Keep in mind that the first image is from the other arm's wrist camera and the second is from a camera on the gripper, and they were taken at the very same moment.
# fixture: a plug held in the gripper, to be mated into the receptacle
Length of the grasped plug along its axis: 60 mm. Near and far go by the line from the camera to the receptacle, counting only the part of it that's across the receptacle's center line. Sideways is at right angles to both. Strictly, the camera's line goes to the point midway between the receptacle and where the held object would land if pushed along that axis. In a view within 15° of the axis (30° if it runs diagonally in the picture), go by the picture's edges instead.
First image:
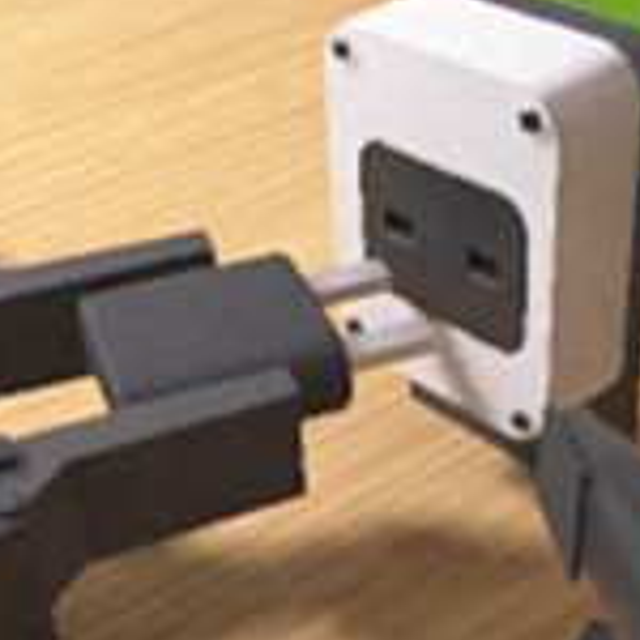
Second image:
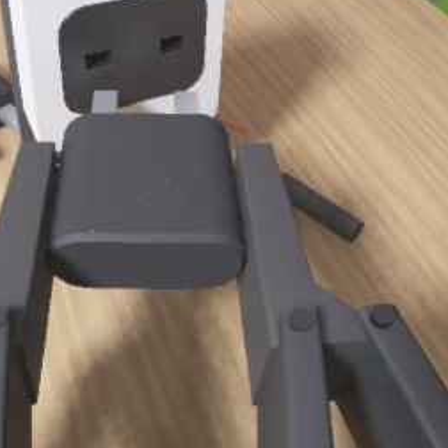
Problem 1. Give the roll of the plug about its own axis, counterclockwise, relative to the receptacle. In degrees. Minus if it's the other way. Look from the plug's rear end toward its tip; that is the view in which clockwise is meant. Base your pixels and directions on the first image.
-1.0
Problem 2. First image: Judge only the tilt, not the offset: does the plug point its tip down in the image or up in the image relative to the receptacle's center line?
down
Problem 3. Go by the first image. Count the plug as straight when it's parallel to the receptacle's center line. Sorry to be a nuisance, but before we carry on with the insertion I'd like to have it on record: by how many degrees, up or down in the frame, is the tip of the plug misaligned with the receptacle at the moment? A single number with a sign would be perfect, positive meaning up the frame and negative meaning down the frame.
-14.3°
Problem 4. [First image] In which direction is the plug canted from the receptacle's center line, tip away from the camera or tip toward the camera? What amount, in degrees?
toward, 16.9°
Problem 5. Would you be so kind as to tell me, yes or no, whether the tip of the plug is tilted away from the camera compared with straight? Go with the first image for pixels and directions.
No
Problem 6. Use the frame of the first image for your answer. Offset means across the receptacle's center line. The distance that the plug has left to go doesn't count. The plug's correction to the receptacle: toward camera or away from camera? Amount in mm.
Toward camera, 7 mm.
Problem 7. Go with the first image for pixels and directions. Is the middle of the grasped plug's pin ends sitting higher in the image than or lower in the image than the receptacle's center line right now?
lower
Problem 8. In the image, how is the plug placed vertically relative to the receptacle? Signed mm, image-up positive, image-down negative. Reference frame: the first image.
-6 mm
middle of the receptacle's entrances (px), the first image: (439, 246)
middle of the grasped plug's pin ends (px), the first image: (408, 303)
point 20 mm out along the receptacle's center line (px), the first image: (362, 288)
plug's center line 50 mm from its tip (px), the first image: (154, 367)
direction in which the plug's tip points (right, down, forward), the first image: [0.95, -0.24, 0.20]
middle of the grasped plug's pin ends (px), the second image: (145, 95)
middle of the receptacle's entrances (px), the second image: (136, 52)
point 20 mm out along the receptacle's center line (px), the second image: (165, 90)
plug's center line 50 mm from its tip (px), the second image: (146, 231)
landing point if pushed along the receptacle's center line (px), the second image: (135, 80)
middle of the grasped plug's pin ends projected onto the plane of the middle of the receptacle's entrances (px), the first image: (437, 286)
